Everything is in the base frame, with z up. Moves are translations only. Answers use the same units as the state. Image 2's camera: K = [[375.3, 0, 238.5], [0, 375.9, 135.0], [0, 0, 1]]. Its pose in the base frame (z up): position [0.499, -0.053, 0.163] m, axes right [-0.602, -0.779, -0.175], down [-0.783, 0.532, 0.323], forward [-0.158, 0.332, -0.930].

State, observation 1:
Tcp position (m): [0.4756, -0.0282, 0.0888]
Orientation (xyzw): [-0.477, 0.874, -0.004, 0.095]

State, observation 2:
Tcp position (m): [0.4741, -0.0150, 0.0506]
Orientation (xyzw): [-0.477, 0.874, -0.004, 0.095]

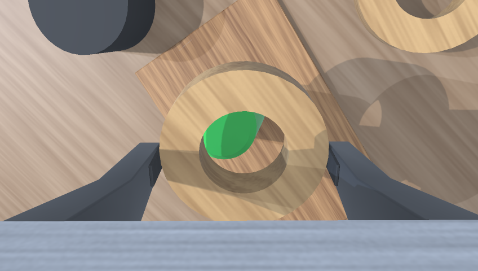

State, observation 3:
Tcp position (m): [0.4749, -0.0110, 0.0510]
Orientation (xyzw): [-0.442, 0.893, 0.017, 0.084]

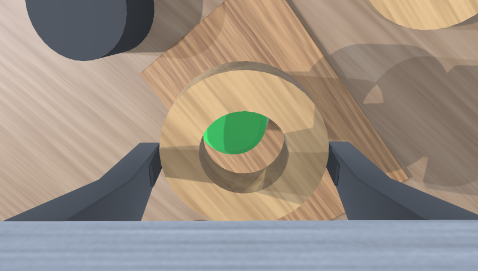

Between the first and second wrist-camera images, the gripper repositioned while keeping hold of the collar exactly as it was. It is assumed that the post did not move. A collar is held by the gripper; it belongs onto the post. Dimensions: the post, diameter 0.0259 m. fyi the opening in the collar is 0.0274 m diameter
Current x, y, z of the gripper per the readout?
[0.4749, -0.0110, 0.0510]
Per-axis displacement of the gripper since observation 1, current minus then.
[-0.0007, 0.0172, -0.0378]
